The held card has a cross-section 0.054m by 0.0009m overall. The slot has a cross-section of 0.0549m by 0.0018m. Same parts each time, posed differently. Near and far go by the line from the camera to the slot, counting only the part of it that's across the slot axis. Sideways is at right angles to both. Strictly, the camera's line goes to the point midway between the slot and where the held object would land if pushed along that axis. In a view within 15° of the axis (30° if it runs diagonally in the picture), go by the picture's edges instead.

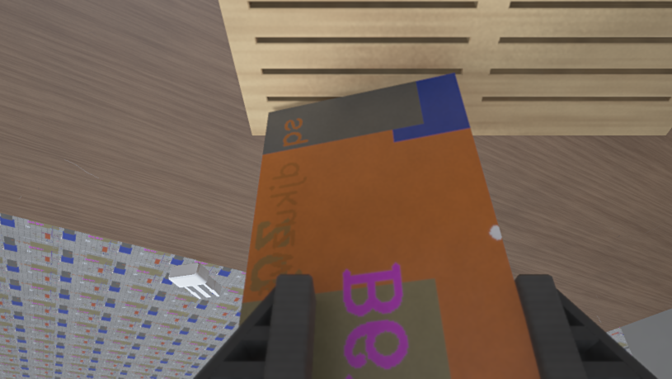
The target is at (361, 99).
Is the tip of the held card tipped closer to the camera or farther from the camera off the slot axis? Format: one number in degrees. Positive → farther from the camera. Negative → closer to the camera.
-3
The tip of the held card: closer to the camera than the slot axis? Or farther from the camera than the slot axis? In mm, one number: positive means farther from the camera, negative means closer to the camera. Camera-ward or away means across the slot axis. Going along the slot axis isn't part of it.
-3.3
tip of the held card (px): (358, 94)
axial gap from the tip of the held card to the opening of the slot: 1.6 mm

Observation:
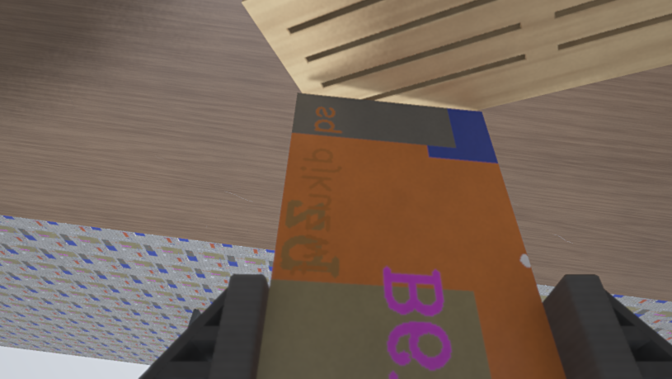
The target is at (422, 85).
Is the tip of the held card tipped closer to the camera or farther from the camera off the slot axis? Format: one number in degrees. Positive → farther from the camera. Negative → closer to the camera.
+2
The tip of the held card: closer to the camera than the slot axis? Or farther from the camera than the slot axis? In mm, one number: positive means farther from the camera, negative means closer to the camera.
+3.8
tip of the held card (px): (391, 103)
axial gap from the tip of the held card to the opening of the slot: 3.3 mm

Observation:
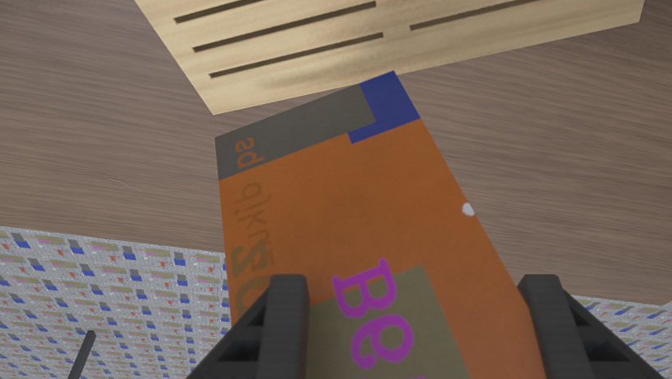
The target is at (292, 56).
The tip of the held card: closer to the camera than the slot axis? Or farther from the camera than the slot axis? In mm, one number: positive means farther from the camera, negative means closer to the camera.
+4.6
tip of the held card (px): (304, 104)
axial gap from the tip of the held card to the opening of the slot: 15.3 mm

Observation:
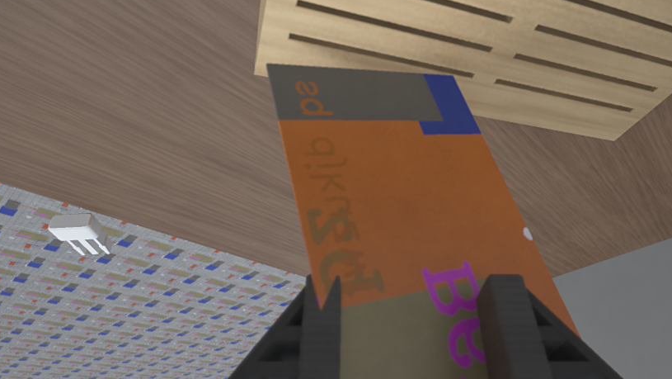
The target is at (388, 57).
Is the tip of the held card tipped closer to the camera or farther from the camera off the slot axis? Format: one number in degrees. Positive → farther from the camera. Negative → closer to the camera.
-11
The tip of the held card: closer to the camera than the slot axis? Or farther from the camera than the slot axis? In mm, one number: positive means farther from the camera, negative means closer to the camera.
-3.4
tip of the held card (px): (369, 70)
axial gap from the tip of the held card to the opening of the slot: 7.5 mm

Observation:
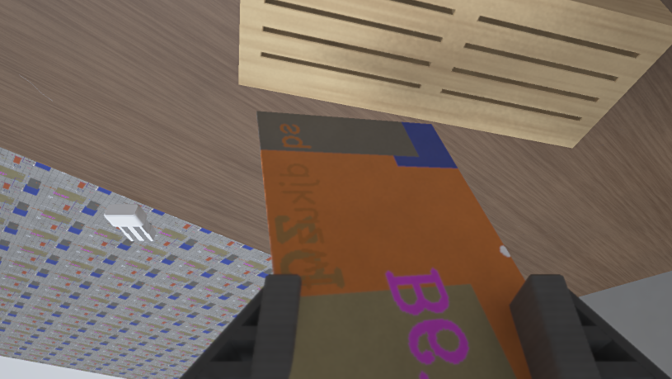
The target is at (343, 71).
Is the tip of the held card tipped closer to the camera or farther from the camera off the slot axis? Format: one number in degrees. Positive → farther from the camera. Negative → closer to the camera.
+7
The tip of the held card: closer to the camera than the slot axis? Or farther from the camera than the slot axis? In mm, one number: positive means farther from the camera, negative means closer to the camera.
-2.1
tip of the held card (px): (350, 118)
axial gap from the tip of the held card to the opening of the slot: 25.0 mm

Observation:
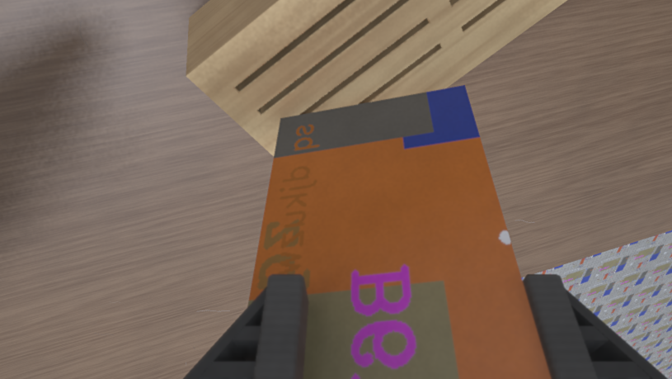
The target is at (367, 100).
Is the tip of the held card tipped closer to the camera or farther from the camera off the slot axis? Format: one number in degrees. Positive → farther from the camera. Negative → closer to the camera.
-1
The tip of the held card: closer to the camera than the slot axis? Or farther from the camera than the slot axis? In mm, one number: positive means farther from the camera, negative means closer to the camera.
-4.7
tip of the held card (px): (369, 103)
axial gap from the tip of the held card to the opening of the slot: 8.8 mm

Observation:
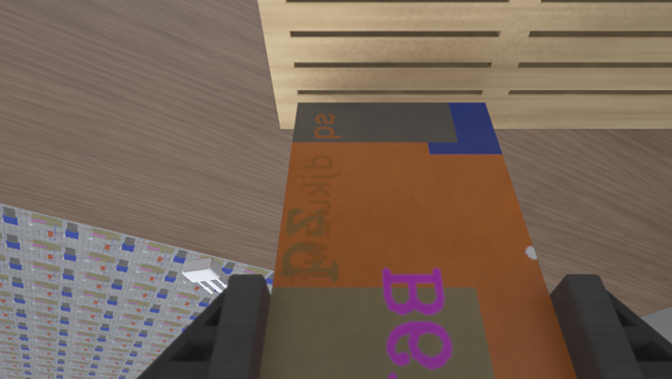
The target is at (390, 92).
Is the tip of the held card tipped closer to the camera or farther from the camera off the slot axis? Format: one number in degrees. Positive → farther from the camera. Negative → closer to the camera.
0
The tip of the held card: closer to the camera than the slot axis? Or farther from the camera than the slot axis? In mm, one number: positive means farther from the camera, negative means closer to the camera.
0.0
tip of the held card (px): (391, 103)
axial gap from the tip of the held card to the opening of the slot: 4.7 mm

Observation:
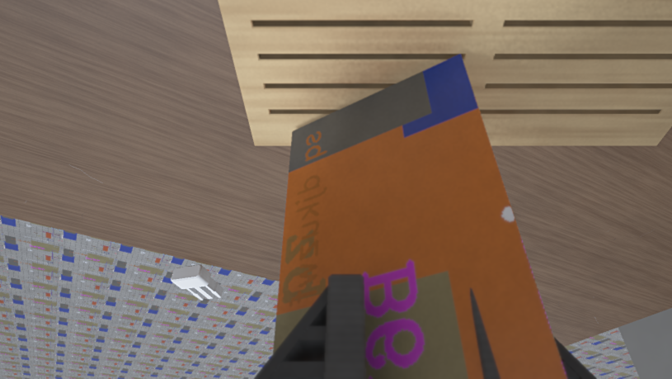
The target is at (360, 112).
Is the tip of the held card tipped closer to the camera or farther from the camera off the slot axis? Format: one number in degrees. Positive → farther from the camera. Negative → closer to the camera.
-2
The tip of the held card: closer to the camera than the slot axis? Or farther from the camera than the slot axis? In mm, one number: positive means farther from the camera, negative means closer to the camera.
-7.2
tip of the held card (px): (369, 96)
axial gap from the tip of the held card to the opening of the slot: 1.7 mm
